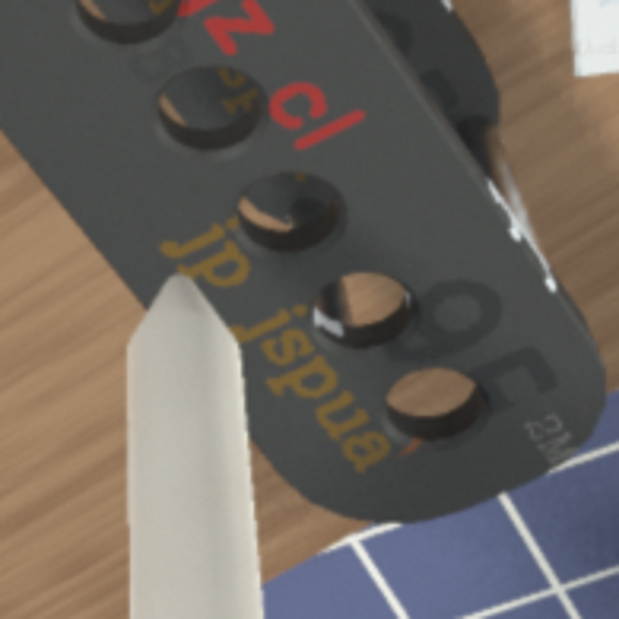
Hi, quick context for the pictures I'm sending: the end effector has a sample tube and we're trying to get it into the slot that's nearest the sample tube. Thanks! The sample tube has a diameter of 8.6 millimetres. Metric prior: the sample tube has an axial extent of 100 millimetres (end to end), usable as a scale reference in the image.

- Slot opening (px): x=211, y=114
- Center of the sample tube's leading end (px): x=179, y=284
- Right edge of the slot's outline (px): x=262, y=108
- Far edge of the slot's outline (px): x=216, y=155
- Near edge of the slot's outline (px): x=205, y=71
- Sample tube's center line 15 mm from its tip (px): x=187, y=430
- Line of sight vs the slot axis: 37°
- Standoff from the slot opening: 21.6 mm
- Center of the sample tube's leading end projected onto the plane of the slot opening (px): x=161, y=119
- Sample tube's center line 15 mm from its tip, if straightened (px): x=194, y=427
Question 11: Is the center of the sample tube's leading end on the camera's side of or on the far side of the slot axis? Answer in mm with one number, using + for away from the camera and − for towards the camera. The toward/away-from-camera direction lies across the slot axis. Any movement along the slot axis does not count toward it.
0.1
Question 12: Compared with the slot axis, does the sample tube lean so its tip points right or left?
Right
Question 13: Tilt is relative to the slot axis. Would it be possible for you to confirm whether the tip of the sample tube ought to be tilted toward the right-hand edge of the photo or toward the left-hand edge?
It ought to be tilted toward the left-hand edge.
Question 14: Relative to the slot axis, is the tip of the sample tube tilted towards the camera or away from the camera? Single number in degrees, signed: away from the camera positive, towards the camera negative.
-1
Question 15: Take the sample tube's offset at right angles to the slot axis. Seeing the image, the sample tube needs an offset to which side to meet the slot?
The right
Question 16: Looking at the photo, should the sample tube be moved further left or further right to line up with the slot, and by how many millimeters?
Further right, 4.4 mm
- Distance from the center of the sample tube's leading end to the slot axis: 4.4 mm
